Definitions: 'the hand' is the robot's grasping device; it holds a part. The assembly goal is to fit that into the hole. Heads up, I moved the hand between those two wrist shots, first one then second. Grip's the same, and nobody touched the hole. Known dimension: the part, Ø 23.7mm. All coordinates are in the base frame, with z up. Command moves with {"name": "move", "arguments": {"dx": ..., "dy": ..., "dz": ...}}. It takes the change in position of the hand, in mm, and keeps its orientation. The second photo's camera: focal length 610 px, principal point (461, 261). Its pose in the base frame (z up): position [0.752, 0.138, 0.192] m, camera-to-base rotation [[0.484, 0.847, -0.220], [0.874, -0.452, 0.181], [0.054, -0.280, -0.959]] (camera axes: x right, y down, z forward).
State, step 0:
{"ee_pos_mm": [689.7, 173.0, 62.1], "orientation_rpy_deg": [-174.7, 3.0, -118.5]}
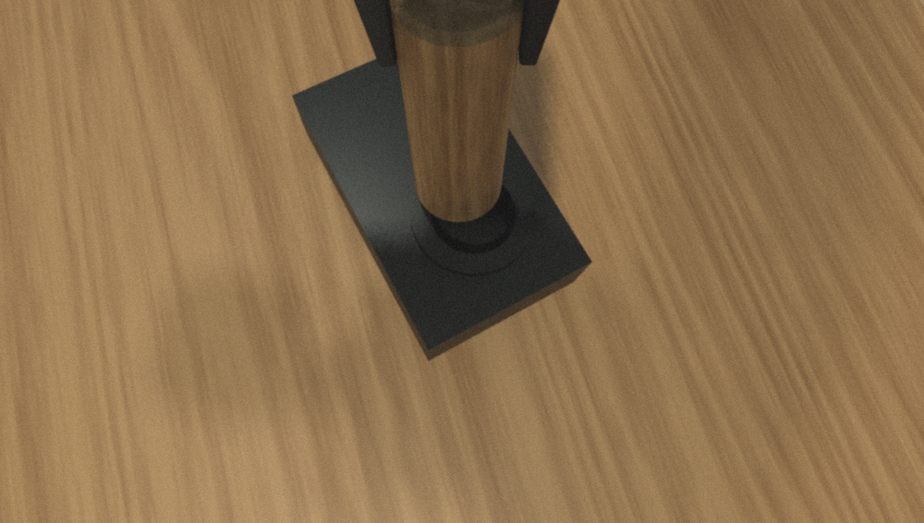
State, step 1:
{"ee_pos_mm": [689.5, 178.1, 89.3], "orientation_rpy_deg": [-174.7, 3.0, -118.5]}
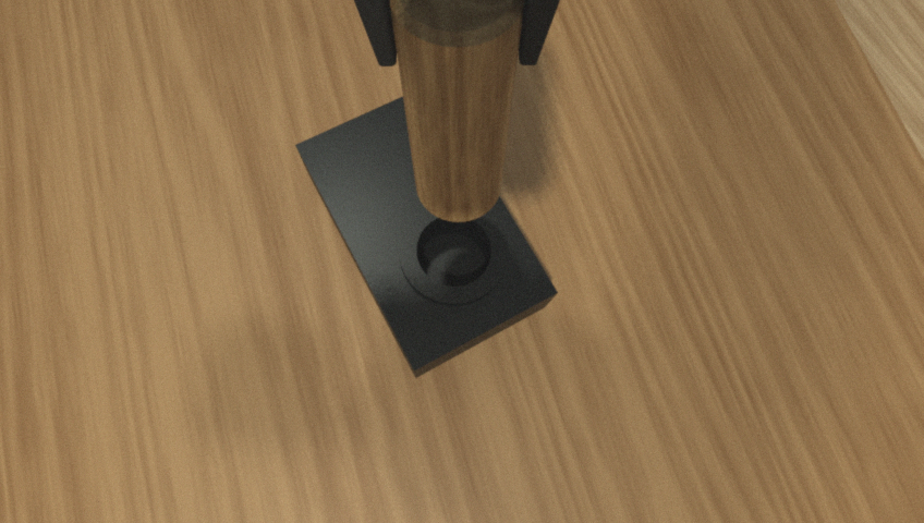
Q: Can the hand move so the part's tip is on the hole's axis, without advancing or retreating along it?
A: {"name": "move", "arguments": {"dx": 8.3, "dy": -4.7, "dz": 0.0}}
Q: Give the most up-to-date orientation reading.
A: [-174.7, 3.0, -118.5]
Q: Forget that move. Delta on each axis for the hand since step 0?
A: [-0.2, 5.1, 27.2]
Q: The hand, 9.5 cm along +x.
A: {"name": "move", "arguments": {"dx": 95.0, "dy": 0.0, "dz": 0.0}}
